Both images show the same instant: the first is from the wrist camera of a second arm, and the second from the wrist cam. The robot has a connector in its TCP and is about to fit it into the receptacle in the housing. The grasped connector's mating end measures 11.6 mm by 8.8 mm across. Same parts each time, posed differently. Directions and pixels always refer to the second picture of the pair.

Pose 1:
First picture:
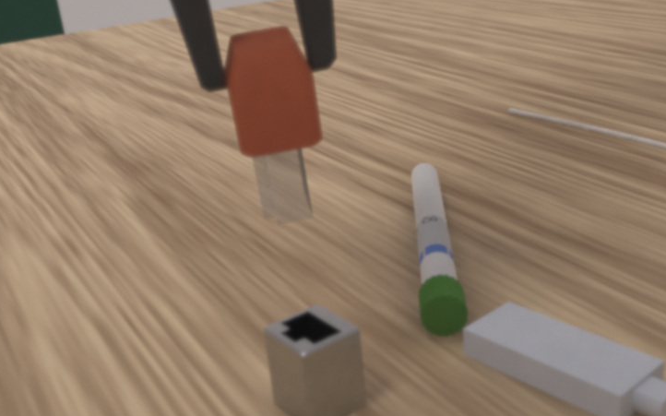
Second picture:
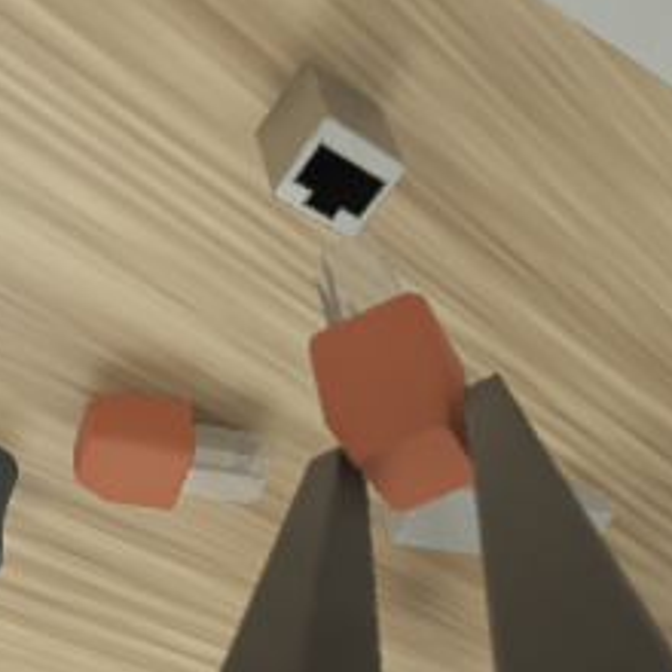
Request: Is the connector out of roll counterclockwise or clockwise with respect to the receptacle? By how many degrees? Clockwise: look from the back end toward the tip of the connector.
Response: Clockwise, 27.6°
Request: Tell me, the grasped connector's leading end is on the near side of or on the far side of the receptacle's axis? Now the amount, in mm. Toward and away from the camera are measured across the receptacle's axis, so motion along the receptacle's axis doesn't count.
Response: Near side, 2.3 mm
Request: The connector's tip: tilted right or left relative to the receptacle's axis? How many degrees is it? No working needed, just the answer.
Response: Right, 2.5°
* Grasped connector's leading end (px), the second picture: (362, 269)
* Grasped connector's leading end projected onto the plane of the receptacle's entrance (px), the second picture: (327, 171)
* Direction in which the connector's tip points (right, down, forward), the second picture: [-0.20, -0.77, 0.61]
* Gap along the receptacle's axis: 24.9 mm

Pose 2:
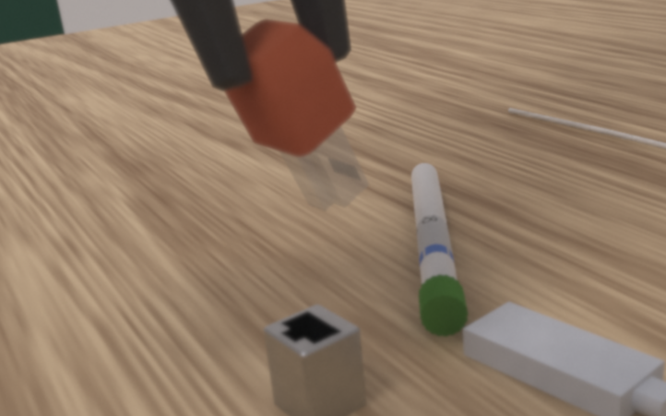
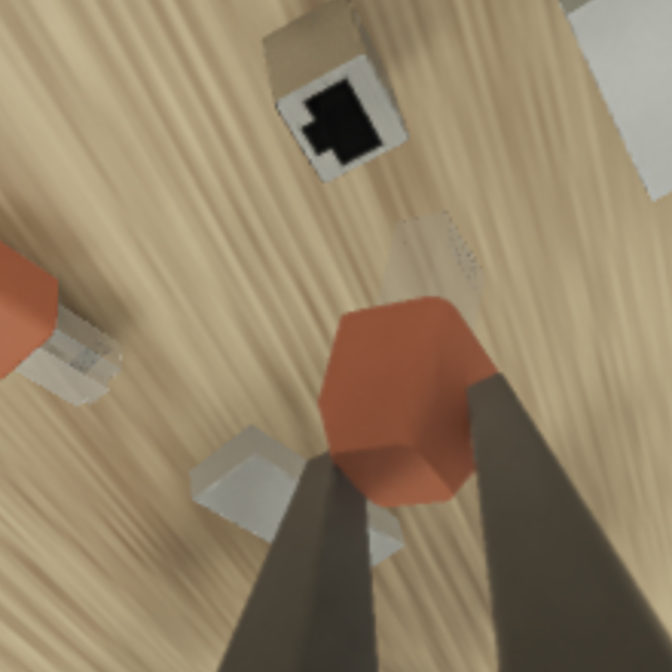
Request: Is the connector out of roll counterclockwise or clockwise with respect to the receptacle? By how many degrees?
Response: Counterclockwise, 2.8°
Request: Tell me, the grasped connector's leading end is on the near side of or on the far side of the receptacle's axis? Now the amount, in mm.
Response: Far side, 3.0 mm
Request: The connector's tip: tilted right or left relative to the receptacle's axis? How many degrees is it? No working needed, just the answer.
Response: Right, 22.8°
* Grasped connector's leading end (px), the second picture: (441, 248)
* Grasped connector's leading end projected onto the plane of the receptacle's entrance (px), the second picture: (399, 124)
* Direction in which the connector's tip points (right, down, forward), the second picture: [0.18, -0.85, 0.49]
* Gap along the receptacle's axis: 28.6 mm

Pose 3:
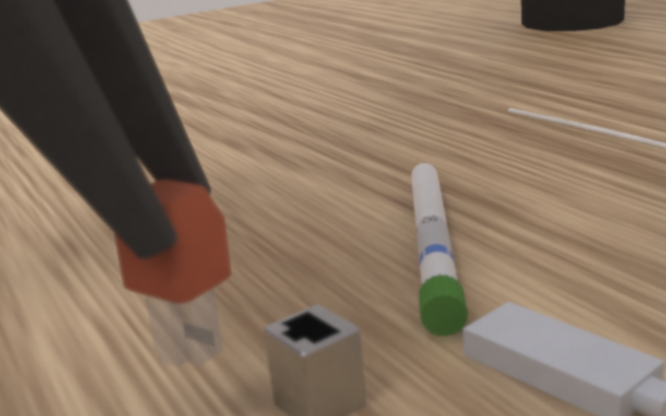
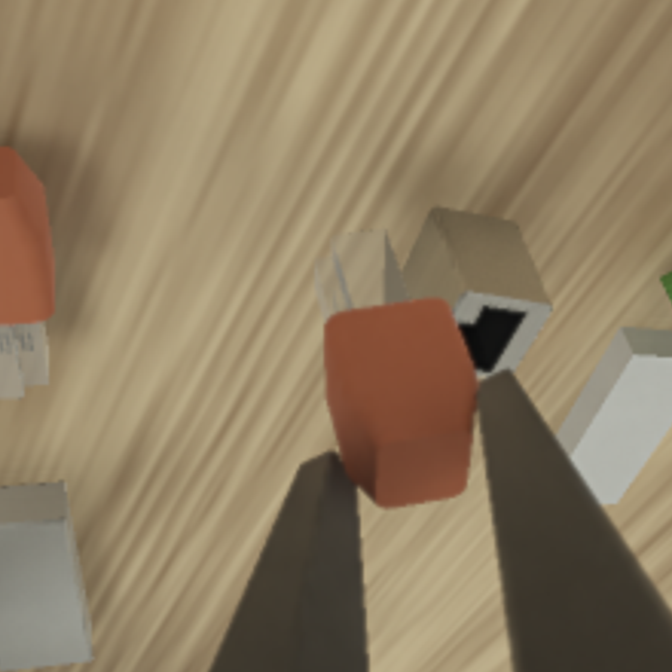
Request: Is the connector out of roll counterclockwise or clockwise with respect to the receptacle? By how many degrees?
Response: Counterclockwise, 19.9°
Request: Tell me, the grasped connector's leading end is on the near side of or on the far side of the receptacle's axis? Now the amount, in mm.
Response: Near side, 20.4 mm
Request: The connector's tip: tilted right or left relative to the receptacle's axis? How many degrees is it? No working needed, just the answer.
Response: Left, 1.7°
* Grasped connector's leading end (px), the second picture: (357, 267)
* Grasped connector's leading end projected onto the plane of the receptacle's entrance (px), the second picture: (357, 265)
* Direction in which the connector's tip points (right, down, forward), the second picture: [-0.23, -0.77, 0.59]
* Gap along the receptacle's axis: 0.3 mm
